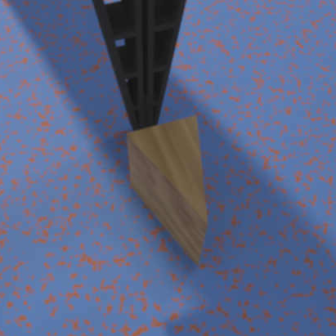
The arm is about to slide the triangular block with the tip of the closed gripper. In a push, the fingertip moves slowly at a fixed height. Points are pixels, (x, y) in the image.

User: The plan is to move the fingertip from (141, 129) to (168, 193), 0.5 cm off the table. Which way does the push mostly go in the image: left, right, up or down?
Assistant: down

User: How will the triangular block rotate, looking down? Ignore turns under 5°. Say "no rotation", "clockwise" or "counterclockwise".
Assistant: no rotation
